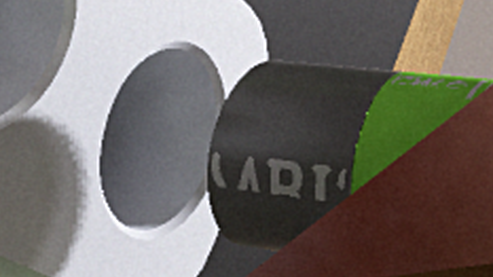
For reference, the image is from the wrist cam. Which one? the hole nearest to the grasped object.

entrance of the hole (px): [168, 138]
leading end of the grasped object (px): [259, 150]
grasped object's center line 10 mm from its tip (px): [334, 159]
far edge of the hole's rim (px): [219, 144]
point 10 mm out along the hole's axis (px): [238, 147]
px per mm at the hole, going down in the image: 8.6

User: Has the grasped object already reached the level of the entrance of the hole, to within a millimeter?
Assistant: no
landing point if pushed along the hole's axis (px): [168, 138]
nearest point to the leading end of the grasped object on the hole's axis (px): [259, 150]
